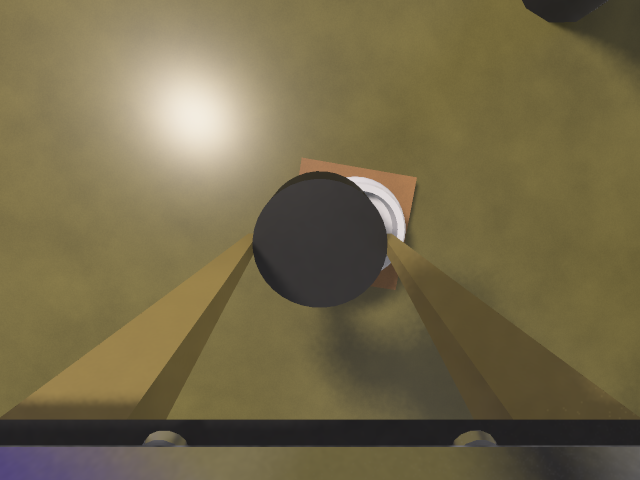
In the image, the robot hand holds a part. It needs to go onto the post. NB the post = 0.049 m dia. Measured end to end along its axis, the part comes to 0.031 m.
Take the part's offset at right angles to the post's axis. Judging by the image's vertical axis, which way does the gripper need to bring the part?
Down
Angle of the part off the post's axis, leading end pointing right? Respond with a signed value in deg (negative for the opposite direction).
2
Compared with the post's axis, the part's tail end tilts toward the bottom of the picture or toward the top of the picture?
Down
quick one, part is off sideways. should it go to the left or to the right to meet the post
to the right
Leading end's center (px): [320, 227]
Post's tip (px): [359, 230]
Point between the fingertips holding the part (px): [320, 237]
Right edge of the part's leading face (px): [375, 227]
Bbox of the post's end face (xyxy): [313, 184, 404, 275]
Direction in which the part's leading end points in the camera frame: [0.00, -0.29, 0.96]
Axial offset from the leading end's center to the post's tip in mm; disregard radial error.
Hard to tell when looking along the axis: about 2 to 21 mm. A side view would settle it.
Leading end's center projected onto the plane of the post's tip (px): [319, 226]
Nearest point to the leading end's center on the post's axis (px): [361, 231]
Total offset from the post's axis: 20.5 mm
